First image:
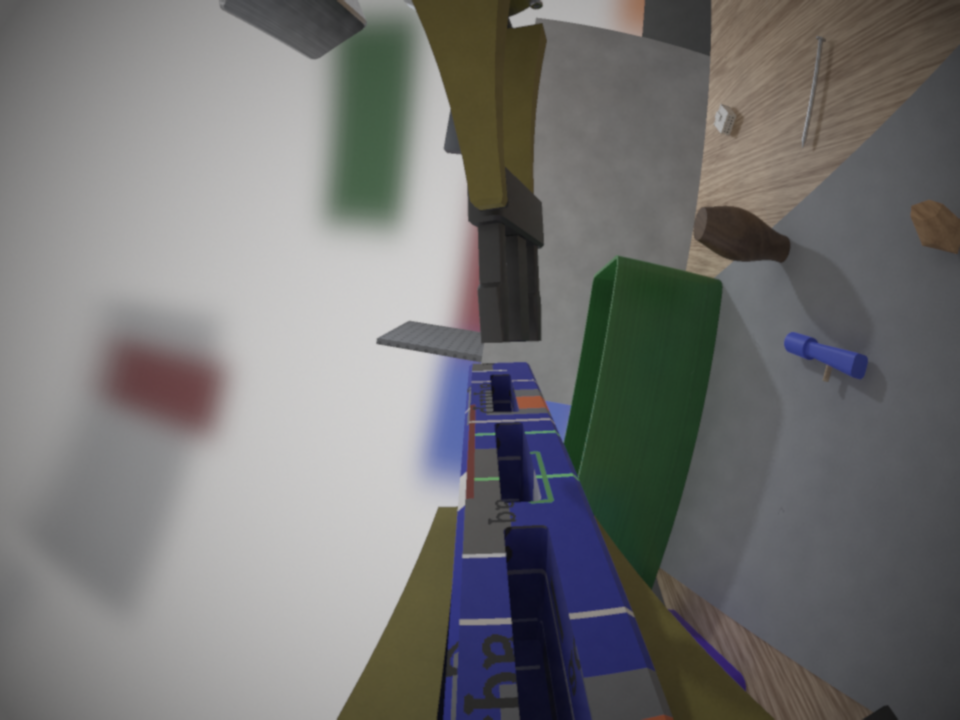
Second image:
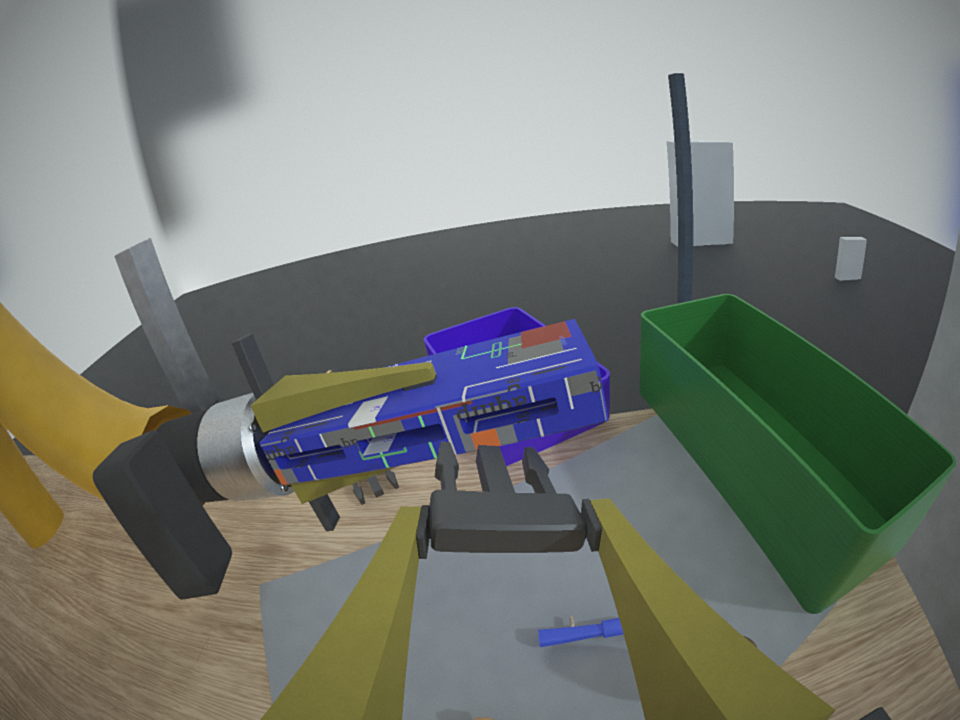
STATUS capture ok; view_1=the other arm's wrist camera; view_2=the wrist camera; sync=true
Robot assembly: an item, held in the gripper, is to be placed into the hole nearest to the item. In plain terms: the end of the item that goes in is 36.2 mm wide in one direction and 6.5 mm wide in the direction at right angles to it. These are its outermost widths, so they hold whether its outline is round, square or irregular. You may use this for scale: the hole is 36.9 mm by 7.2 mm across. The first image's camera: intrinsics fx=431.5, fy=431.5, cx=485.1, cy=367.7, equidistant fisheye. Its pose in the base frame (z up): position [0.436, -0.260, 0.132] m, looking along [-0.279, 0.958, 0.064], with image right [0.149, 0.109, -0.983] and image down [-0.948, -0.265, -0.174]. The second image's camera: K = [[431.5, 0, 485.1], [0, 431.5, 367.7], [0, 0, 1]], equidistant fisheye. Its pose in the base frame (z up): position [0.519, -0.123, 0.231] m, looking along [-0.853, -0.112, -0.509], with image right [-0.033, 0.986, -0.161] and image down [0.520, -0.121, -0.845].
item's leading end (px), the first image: (514, 342)
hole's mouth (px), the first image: (502, 390)
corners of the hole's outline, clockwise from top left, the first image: (489, 374), (510, 374), (519, 411), (493, 412)
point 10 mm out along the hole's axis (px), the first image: (502, 359)
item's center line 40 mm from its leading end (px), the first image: (509, 204)
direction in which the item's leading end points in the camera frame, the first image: [0.03, 1.00, 0.06]
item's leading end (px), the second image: (487, 453)
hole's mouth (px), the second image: (508, 416)
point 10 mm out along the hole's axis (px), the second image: (508, 429)
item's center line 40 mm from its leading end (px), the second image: (508, 526)
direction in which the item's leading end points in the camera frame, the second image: [-0.13, -0.31, 0.94]
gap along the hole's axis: 17.0 mm
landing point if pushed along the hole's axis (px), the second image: (489, 428)
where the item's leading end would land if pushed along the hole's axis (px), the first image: (515, 399)
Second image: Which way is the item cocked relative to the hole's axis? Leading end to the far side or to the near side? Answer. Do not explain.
far side
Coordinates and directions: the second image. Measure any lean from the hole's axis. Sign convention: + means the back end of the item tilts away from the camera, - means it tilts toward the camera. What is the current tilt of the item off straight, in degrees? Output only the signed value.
-4
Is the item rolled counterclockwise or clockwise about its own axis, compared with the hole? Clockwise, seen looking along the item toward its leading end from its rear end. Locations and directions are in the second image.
clockwise
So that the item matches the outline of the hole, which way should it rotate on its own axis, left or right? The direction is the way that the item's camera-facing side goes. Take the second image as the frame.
left
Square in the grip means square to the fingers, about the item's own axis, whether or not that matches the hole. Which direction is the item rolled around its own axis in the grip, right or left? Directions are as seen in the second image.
right
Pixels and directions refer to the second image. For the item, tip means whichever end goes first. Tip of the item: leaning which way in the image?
Left
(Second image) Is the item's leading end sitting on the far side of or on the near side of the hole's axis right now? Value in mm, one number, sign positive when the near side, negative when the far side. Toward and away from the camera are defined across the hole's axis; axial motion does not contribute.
-5.6
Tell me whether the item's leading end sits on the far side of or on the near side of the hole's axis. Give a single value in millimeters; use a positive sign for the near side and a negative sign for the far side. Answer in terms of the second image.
-5.6
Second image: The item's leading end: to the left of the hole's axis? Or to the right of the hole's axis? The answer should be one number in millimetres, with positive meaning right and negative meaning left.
-6.7
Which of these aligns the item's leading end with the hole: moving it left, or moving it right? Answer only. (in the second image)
right
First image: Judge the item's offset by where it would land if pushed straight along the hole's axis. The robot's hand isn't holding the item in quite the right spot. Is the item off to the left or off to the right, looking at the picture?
It's off to the right.
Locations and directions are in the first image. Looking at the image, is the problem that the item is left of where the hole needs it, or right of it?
It's right of it.
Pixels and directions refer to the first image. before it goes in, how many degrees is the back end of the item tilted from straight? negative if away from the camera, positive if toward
-12°
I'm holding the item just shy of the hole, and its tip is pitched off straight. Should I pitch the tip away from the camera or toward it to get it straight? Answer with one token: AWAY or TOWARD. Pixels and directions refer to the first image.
AWAY
